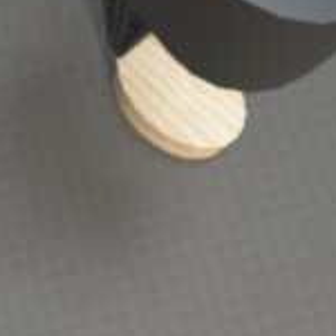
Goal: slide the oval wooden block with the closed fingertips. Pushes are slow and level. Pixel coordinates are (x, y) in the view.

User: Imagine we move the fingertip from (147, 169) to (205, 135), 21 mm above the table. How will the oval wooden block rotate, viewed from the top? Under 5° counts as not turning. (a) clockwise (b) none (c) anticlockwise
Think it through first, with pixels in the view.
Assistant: In the view, it goes mostly right.
The center of mass is at (176, 94).
The push's line passes below the center of mass.
Pushing right, below the center of mass, turns it counterclockwise.
Answer: c
